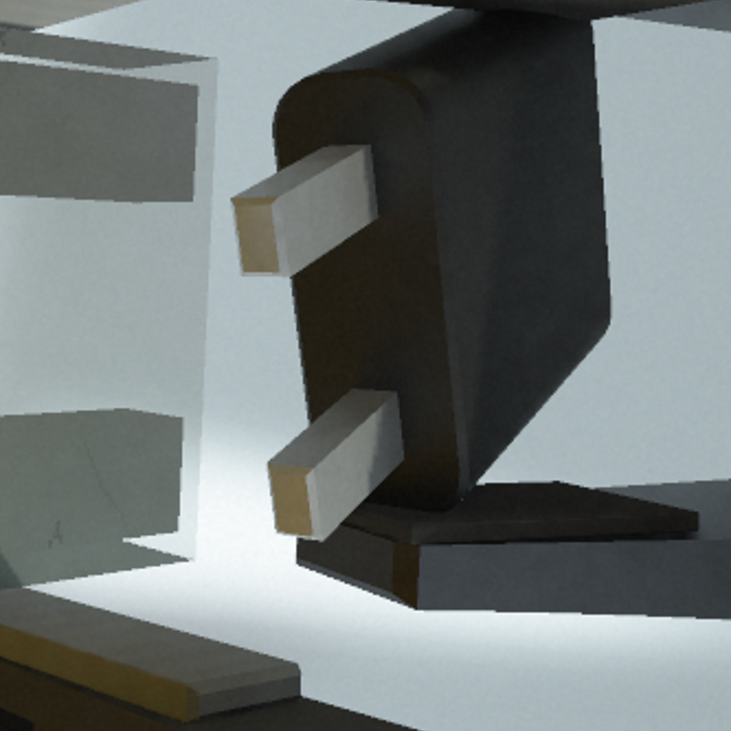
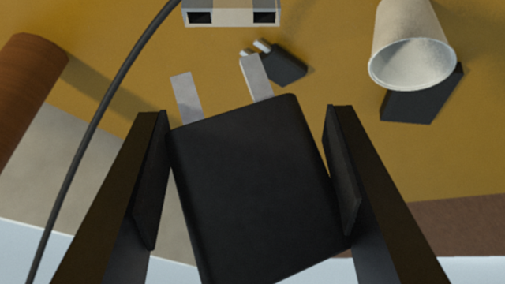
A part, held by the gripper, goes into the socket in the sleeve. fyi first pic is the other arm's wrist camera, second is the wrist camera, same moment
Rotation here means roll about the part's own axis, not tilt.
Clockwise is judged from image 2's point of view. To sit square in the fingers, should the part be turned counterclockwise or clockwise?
Counterclockwise

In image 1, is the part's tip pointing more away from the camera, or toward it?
Toward

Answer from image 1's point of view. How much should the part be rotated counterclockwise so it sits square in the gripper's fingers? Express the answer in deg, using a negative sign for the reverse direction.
-2.0
